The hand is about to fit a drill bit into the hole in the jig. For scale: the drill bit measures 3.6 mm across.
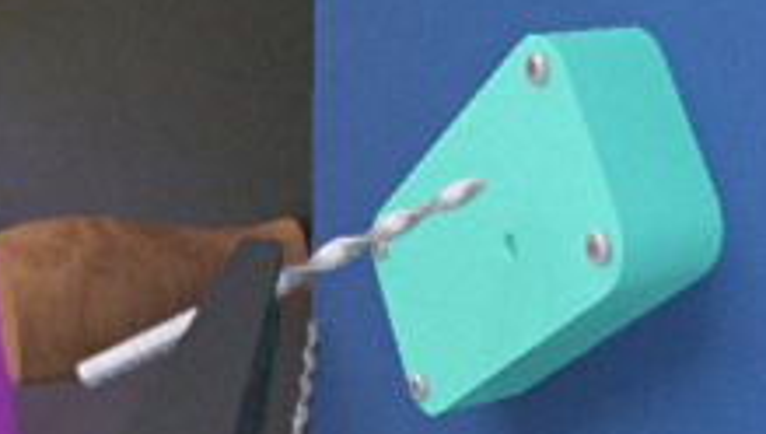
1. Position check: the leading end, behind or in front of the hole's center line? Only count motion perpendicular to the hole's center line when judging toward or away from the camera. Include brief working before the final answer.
Leading end at (483, 183), hole at (509, 246)
Gap along the axis ≈ 7.0 mm
Pushed straight in, it lands at (527, 177)
Its miss has a component of 28.5 px toward the viewer
Scale that way ≈ 3.4 px/mm
Offset = 28.5 / 3.4 = 8.4 mm
Final answer: In front
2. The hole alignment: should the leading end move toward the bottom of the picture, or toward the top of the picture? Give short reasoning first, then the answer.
Leading end at (483, 183), hole at (509, 246)
Gap along the axis ≈ 7.0 mm
Pushed straight in, it lands at (527, 177)
Its miss has a component of 66.0 px toward the top of the picture
Scale that way ≈ 7.02 px/mm
Offset = 66.0 / 7.02 = 9.4 mm
Final answer: Down
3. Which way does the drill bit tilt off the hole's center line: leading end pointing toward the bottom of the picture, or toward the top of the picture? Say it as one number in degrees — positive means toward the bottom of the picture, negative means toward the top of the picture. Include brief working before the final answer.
Leading end at (483, 183)
50 mm back along its center line: (144, 347)
If it were straight, that would be at (112, 236)
The difference has a component of 116.7 px toward the bottom of the picture
At about 8.01 px/mm, that's 116.7 / 8.01 = 14.6 mm
Its tail end leans asin(14.6 / 50) = 17° that way, so its leading end points toward the top of the picture
Final answer: -17
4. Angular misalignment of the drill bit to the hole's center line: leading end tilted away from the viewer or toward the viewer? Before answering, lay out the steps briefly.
If it were straight, the drill bit would be seen about 62° from end-on
It's seen about 83° from end-on
Its tail end leans 83 - 62 = 21° away from the viewer, so its leading end points toward the viewer
Final answer: Toward
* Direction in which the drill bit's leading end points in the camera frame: [0.89, -0.43, 0.14]
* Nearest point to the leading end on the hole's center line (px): (466, 254)
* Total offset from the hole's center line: 12.6 mm
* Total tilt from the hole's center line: 27°
